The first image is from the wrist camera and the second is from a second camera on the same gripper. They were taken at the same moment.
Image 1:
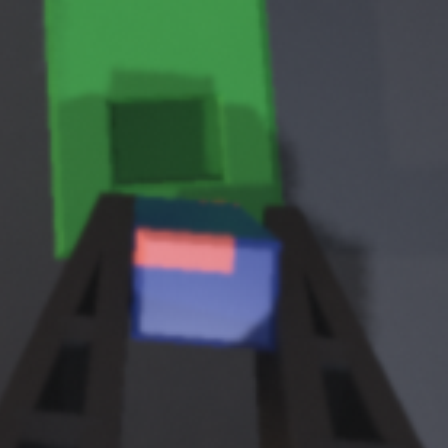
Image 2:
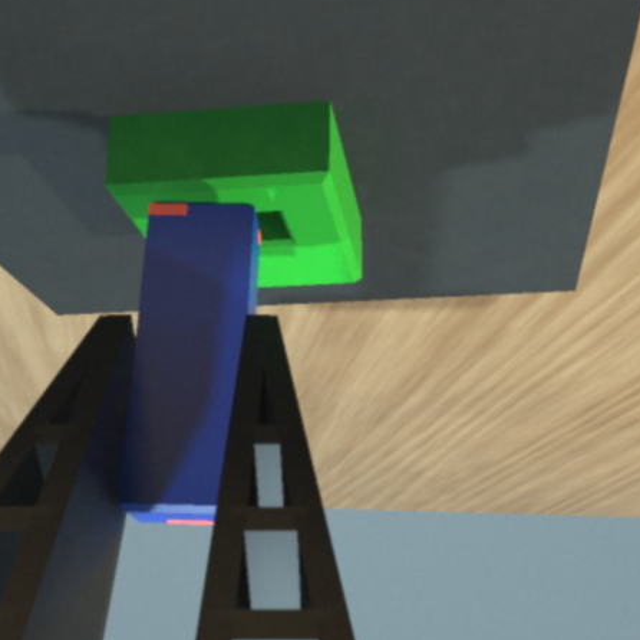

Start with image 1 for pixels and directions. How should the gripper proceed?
Roll the held piece 7.3 deg anticlockwise, as seen from its rear end. Move the held piece 1.9 mm to the left and 13.4 mm toward the top of the picture. Then guide it straight in.

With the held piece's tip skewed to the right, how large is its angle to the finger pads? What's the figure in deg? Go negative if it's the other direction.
-1.5
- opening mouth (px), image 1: (167, 141)
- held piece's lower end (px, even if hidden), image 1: (182, 237)
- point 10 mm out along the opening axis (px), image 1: (168, 144)
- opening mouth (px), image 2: (236, 231)
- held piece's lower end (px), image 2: (207, 215)
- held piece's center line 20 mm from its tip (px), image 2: (196, 343)
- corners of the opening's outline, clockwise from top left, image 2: (177, 218), (278, 212), (291, 243), (197, 248)
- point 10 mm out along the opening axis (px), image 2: (233, 288)
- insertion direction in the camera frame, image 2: [0.00, -0.94, 0.35]
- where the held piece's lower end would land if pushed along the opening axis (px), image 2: (208, 194)
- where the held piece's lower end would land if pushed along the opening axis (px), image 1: (181, 234)
